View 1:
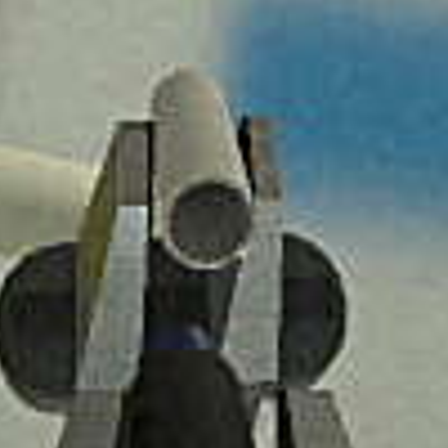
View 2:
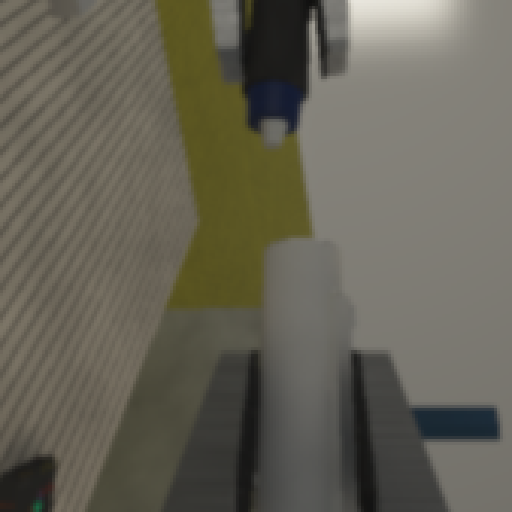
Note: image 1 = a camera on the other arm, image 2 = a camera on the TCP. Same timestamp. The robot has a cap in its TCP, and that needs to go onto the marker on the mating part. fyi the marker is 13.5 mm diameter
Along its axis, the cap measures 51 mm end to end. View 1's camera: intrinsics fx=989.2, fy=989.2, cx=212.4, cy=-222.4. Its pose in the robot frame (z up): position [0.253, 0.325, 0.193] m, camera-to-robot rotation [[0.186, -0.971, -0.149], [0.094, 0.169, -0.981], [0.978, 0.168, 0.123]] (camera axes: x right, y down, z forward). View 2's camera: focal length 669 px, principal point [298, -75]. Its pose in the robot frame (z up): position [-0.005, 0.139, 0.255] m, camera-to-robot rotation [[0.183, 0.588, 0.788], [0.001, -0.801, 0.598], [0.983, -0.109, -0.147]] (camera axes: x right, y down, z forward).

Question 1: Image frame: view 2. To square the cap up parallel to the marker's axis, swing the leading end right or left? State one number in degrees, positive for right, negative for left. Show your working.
Leading end at [302, 250]
30 mm back along its center line: [302, 420]
If it were straight, that would be at [296, 420]
The difference has a component of 5.9 px right
At about 5.3 px/mm, that's 5.9 / 5.3 = 1.1 mm
Its rear end leans asin(1.1 / 30) = 2° that way, so its leading end points left
So: 2
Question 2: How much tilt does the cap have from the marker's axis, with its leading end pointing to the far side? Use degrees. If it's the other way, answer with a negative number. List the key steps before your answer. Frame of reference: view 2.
If it were straight, the cap would be seen about 73° from end-on
It's seen about 73° from end-on
Its rear end leans 73 - 73 = 0°
So: 0
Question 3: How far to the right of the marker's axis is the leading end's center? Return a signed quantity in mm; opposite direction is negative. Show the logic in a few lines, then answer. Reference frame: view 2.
Leading end at [302, 250], marker at [271, 145]
Gap along the axis ≈ 20.0 mm
Pushed straight on, it lands at [306, 161]
Its miss has a component of 35.3 px right
Scale that way ≈ 4.25 px/mm
Offset = 35.3 / 4.25 = 8.3 mm
So: 8.3
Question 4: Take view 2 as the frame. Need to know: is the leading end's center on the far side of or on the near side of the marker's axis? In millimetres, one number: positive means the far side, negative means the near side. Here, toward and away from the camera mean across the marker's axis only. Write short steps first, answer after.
View 2: leading end at [302, 250], marker at [271, 145]
View 1: leading end at [209, 222], marker at [174, 342]
Let g be the gap along the axis, d the offset away from view 2's camera, and s the offset to the right in view 2
s ≈ 8.3 mm
In view 2 it looks 21.1 mm out along the axis: 0.91 g + 0.41 d - 0.01 s = 21.1
In view 1 it looks 16.5 mm out along the axis: 0.56 g + 0.83 d - 0.09 s = 16.5
Solving: g = 20.0 mm, d = 7.3 mm
So: 7.3
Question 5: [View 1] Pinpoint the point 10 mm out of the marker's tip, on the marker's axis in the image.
[168, 303]
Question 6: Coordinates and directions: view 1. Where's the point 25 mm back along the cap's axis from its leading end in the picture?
[197, 157]
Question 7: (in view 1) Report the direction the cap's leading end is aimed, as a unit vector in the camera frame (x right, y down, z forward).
[0.10, 0.07, -0.99]
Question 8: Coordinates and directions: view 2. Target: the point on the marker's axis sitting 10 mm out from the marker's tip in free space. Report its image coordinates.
[268, 189]
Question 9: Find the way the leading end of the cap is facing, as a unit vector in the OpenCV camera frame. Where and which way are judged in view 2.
[0.01, -0.74, 0.68]
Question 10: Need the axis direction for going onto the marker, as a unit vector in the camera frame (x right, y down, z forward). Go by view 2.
[0.04, -0.74, 0.68]
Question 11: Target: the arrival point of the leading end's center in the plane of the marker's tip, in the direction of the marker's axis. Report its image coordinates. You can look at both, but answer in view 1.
[226, 289]
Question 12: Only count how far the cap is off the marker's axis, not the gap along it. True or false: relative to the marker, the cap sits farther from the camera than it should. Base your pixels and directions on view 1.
False
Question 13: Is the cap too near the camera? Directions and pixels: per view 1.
Yes
